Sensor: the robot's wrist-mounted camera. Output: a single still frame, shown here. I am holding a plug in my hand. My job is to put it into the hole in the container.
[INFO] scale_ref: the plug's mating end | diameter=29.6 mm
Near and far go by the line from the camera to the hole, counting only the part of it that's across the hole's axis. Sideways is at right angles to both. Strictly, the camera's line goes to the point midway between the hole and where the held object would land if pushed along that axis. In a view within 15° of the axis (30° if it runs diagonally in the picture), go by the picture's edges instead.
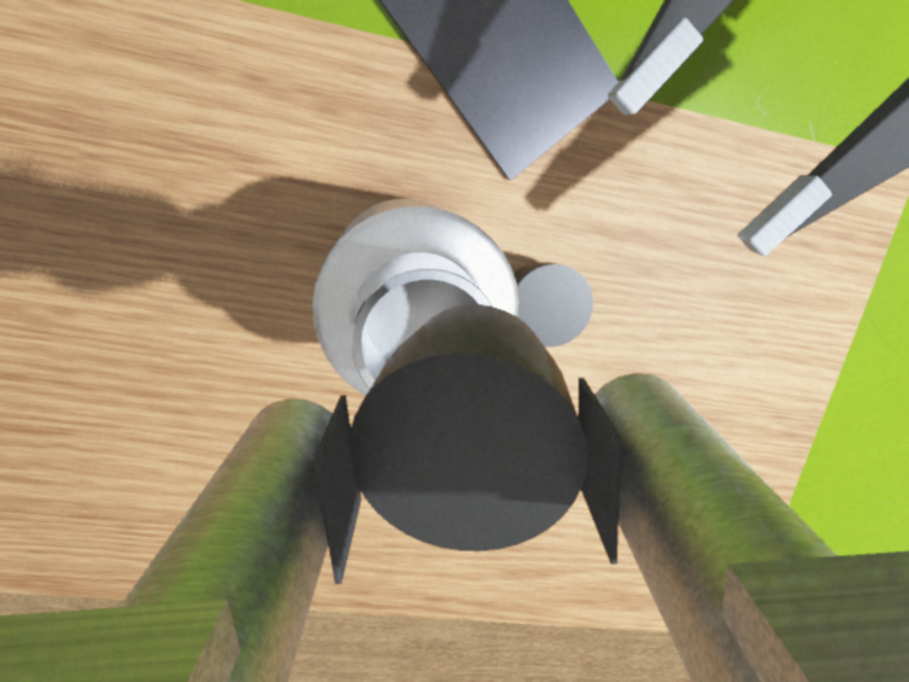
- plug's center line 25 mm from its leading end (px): (466, 454)
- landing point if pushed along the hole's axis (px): (452, 324)
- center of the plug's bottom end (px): (476, 368)
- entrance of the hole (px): (427, 343)

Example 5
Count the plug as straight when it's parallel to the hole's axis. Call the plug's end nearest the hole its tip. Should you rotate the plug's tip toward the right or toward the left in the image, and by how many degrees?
Toward the left, 14°

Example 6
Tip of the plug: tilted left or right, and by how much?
Right by 14°
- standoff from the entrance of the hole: 31 mm
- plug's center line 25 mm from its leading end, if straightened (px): (507, 430)

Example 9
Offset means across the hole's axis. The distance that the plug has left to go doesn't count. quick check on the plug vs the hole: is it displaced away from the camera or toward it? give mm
toward the camera, 2 mm

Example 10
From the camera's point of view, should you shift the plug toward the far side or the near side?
The far side

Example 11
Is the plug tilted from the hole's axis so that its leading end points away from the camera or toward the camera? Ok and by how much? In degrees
toward, 3 deg

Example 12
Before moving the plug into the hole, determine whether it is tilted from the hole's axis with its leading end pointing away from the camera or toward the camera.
toward

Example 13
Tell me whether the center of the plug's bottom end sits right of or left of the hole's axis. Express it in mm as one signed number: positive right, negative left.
7
